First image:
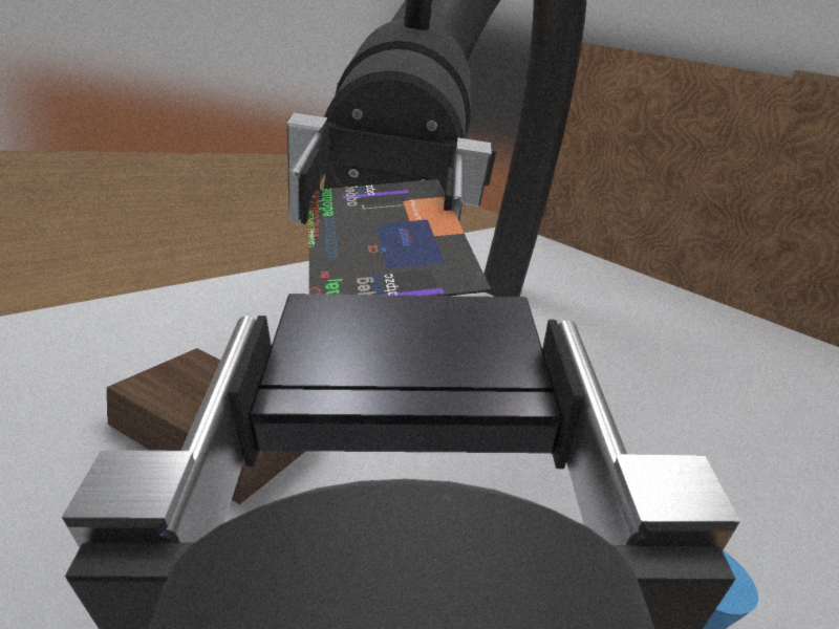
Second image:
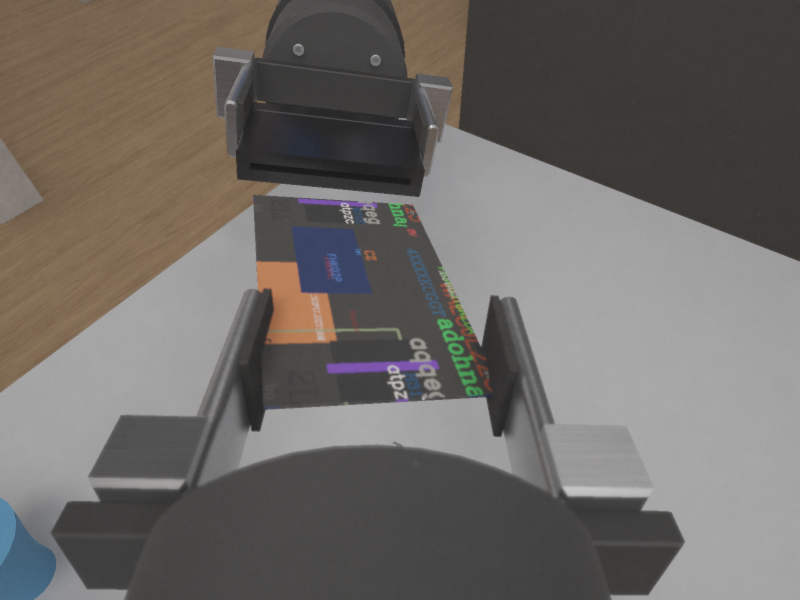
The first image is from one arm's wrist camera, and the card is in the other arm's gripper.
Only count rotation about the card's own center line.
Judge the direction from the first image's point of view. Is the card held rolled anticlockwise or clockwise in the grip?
Anticlockwise
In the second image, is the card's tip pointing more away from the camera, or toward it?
Away
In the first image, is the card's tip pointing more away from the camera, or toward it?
Toward
